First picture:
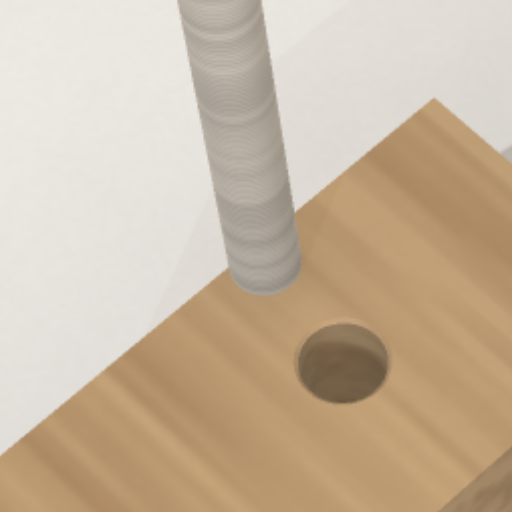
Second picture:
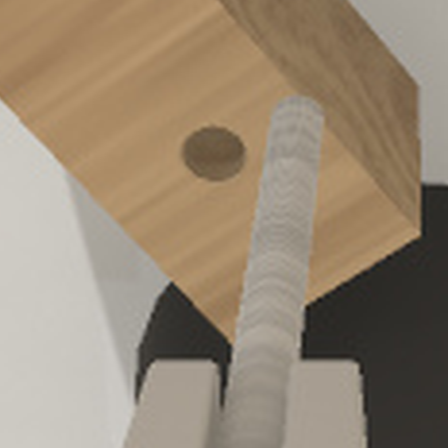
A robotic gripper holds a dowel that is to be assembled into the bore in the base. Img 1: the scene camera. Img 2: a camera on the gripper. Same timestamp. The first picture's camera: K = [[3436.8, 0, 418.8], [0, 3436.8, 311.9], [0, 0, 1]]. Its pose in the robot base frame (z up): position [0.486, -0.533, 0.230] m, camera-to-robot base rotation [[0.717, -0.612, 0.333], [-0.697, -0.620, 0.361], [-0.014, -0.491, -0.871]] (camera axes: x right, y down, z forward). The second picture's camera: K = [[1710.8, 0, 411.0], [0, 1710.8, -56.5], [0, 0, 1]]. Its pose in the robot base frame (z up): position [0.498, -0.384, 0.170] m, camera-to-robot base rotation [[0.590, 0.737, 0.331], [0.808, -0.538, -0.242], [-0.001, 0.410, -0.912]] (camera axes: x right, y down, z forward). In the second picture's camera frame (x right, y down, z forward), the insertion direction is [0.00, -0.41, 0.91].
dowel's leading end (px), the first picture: [265, 263]
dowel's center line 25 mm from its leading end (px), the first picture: [229, 59]
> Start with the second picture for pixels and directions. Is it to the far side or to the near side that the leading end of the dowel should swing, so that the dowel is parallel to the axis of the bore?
near side
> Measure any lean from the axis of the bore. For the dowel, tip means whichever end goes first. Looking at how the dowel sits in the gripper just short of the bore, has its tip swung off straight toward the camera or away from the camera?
Its tip has swung 2° away from the camera.
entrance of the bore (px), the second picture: [214, 156]
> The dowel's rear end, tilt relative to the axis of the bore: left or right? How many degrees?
0°
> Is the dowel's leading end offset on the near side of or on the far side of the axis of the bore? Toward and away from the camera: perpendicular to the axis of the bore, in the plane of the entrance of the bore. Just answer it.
near side
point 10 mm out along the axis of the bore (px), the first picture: [337, 285]
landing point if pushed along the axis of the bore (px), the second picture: [297, 117]
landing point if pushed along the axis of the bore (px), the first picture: [265, 265]
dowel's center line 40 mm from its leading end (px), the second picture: [262, 379]
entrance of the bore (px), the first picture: [343, 360]
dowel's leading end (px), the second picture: [297, 118]
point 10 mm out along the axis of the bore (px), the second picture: [202, 214]
